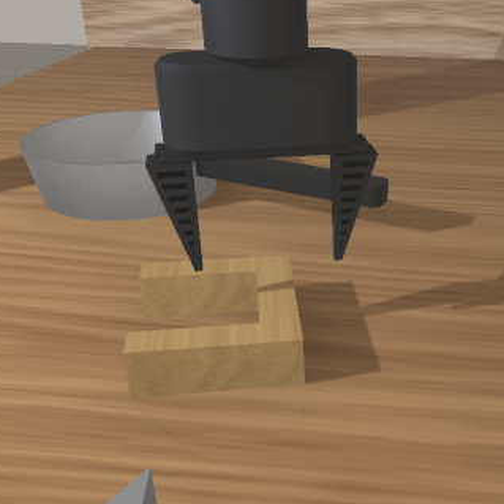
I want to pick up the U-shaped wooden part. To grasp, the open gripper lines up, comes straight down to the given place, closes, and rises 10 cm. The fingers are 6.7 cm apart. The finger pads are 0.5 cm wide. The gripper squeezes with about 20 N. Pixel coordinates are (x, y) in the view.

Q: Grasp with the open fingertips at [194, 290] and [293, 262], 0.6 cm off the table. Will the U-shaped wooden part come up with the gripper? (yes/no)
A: no
